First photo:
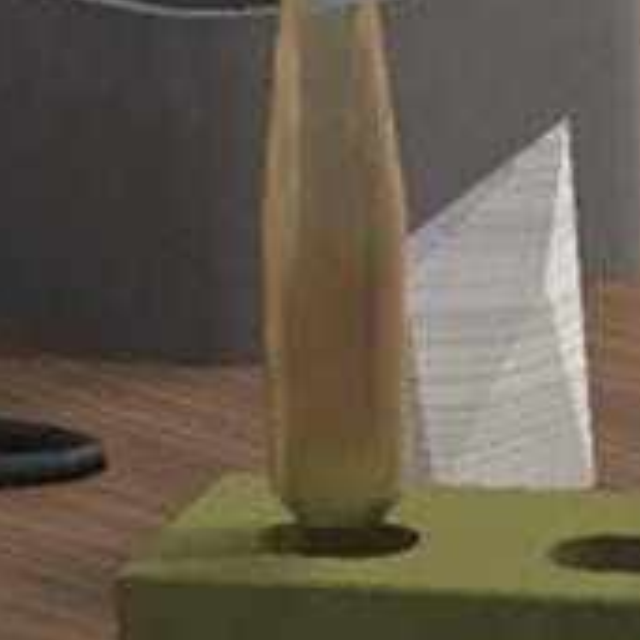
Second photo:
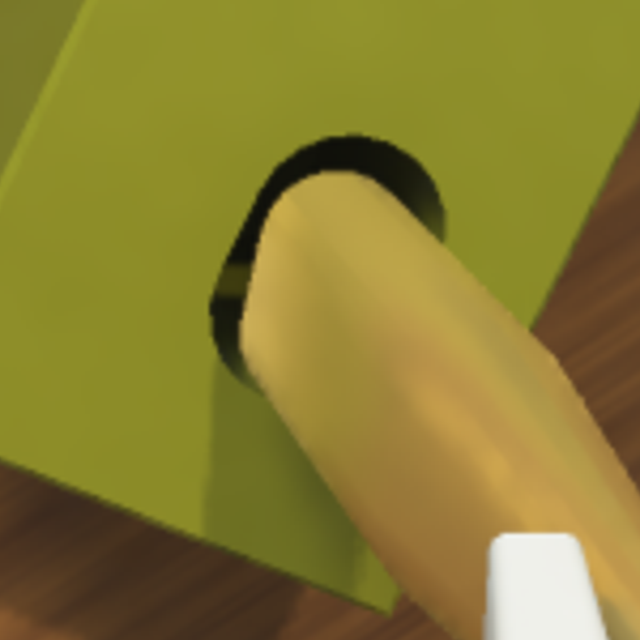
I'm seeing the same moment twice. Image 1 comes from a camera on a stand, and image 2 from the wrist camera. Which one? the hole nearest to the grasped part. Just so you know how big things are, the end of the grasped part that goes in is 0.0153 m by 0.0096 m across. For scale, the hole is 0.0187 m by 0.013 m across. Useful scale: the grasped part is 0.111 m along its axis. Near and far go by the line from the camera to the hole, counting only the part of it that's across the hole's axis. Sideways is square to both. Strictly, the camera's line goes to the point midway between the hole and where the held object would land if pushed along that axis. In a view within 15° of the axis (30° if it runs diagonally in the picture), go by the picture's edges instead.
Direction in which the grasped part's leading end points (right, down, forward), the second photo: [-0.19, -0.17, 0.97]
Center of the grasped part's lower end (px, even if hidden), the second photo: (308, 269)
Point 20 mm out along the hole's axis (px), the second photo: (393, 380)
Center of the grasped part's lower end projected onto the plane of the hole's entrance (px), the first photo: (341, 534)
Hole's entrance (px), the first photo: (336, 539)
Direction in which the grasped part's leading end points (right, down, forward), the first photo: [-0.02, 0.94, 0.35]
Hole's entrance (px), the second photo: (327, 271)
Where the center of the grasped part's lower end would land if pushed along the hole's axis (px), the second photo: (303, 260)
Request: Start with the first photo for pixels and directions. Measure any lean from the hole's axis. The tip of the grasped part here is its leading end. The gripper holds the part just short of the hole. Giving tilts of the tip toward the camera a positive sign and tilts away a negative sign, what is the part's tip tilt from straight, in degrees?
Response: -4°
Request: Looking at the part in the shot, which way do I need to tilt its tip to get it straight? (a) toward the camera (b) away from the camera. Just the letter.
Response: a
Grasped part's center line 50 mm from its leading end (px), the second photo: (569, 585)
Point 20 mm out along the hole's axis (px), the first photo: (328, 362)
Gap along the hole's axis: 2 mm
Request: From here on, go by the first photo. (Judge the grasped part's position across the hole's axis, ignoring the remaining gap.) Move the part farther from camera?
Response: No
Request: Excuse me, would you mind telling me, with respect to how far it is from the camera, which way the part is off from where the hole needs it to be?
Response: Too far from the camera
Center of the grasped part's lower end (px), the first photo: (340, 519)
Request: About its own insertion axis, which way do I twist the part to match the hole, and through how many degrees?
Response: Clockwise, through 13 degrees.
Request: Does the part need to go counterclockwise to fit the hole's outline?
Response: No
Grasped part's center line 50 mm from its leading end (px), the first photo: (329, 76)
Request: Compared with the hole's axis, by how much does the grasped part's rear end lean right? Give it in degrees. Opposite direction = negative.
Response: 1
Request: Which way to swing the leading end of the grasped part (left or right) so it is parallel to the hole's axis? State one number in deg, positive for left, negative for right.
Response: -1
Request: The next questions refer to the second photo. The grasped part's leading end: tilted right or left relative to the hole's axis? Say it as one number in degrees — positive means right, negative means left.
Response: -4
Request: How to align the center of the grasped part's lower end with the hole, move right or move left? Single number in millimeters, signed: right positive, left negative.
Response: 1
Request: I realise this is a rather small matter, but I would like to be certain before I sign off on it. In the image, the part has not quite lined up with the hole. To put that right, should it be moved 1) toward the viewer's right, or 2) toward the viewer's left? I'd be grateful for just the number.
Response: 1
